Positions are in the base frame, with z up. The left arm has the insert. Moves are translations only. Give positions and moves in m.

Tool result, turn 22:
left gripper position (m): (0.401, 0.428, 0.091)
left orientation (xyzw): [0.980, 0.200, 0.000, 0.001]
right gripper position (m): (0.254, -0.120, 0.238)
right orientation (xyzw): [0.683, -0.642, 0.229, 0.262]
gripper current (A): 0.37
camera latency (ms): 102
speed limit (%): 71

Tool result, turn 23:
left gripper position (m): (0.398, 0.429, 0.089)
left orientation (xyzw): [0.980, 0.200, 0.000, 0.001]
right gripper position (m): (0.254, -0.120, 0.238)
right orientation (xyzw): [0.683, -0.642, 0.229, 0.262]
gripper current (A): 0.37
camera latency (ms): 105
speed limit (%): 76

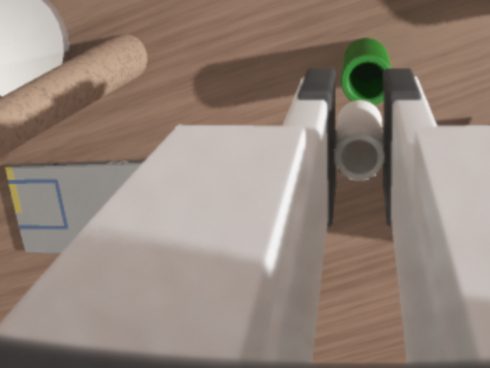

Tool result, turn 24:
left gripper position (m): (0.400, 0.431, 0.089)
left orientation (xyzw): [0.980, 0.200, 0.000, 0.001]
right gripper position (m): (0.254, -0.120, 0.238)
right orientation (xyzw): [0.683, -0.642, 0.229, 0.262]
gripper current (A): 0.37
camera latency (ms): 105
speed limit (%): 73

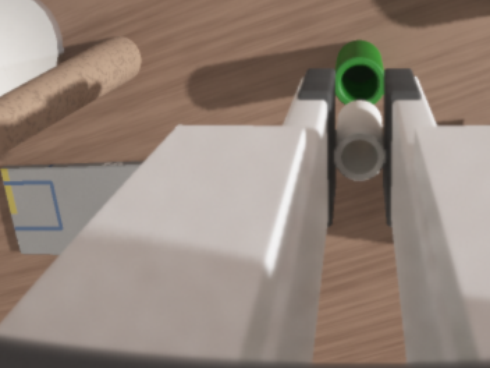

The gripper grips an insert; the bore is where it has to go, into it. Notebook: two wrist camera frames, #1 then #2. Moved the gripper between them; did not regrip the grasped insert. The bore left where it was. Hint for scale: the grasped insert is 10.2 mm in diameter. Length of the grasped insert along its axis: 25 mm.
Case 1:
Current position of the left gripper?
(0.400, 0.431, 0.089)
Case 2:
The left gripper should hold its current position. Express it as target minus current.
(0.000, 0.000, 0.000)
